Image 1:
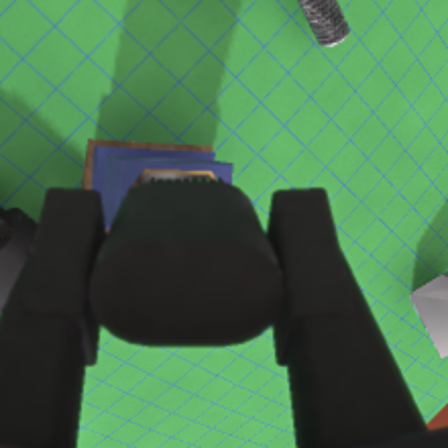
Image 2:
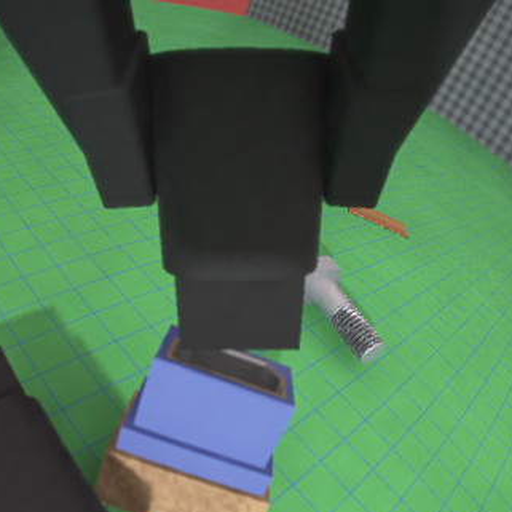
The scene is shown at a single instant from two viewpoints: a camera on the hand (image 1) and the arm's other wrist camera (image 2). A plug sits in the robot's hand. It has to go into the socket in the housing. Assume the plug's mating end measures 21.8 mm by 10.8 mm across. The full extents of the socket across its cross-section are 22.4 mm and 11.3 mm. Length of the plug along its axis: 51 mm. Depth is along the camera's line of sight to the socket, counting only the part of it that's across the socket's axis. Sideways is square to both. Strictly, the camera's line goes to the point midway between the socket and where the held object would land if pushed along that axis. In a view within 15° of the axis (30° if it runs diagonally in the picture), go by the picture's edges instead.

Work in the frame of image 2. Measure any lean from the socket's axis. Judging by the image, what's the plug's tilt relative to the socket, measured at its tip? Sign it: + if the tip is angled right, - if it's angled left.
19°
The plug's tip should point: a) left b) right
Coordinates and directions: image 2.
a
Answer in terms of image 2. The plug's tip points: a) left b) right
b
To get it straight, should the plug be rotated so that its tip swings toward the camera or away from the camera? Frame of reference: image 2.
Toward the camera
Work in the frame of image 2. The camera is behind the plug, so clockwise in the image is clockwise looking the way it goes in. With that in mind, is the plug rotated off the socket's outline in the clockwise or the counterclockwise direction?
It's rotated off in the counterclockwise direction.
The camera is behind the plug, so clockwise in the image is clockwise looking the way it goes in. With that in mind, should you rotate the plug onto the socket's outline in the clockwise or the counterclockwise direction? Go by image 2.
Rotate it in the clockwise direction.
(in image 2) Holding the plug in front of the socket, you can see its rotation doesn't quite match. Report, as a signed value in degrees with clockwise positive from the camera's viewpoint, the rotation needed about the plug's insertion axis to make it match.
+5 degrees
